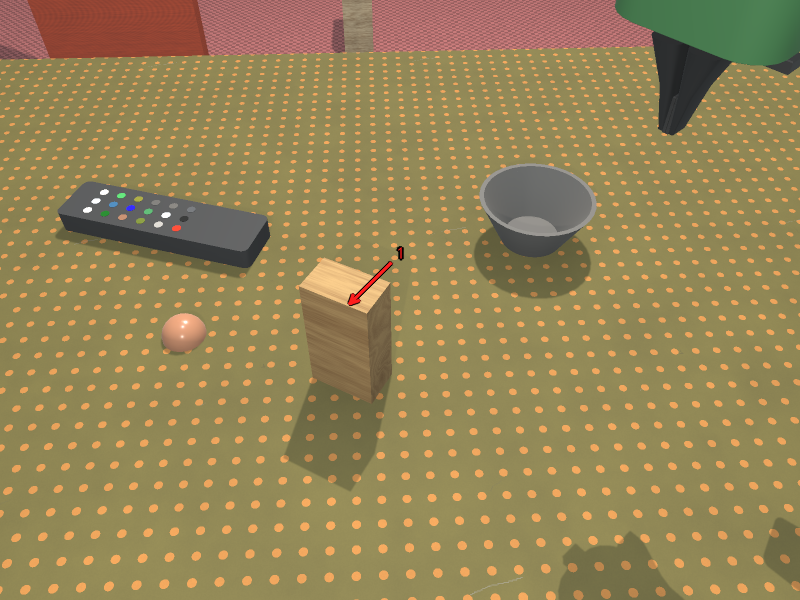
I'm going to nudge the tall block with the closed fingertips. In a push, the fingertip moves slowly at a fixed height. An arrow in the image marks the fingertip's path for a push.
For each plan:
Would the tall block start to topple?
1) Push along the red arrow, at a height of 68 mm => Yes
